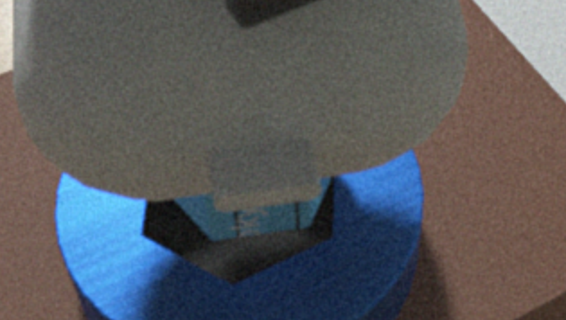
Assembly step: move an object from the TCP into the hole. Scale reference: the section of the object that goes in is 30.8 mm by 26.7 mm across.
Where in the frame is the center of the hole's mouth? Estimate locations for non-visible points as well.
[240, 190]

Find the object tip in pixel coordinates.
[250, 169]

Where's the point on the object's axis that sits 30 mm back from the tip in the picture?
[238, 43]

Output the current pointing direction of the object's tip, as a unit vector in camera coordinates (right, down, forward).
[-0.01, 0.59, 0.81]

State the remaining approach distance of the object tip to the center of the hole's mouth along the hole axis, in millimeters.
2.7 mm

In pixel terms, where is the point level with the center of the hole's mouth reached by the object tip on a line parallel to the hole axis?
[251, 178]

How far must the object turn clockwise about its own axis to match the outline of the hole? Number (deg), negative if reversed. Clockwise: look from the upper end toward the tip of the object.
-19.4

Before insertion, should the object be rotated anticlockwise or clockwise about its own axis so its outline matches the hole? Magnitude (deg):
Anticlockwise, 19.4°

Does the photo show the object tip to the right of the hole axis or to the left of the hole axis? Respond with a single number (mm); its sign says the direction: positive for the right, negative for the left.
2.0

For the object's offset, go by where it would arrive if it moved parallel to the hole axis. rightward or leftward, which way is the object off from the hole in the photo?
rightward

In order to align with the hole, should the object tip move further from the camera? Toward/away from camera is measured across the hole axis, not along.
No

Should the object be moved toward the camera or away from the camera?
toward the camera
